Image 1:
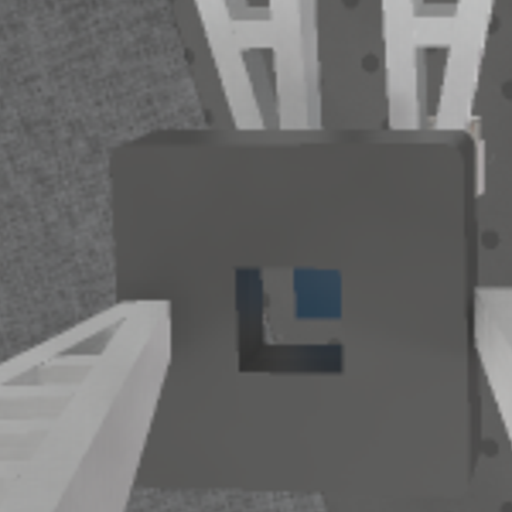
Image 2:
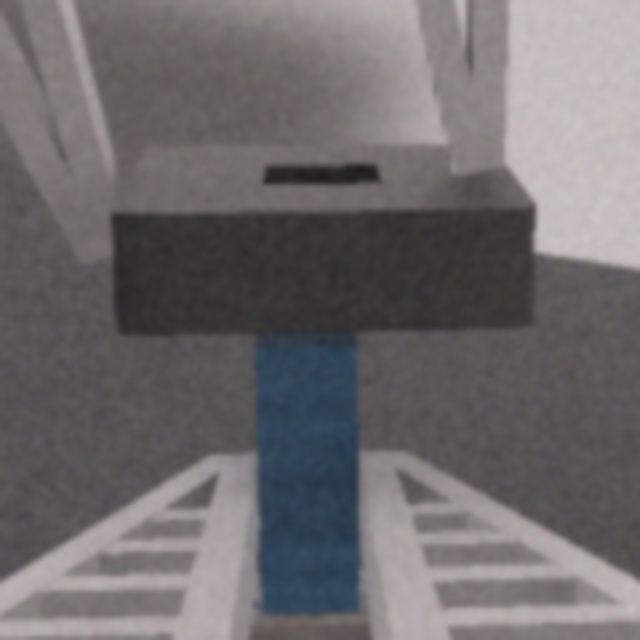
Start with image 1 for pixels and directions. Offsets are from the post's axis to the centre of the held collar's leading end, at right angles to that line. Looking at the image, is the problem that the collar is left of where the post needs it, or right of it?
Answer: It's left of it.

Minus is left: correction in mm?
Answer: 2 mm

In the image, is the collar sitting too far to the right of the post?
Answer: No

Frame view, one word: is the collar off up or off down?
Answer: down

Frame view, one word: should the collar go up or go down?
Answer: up

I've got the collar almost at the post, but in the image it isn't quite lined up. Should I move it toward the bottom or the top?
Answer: top
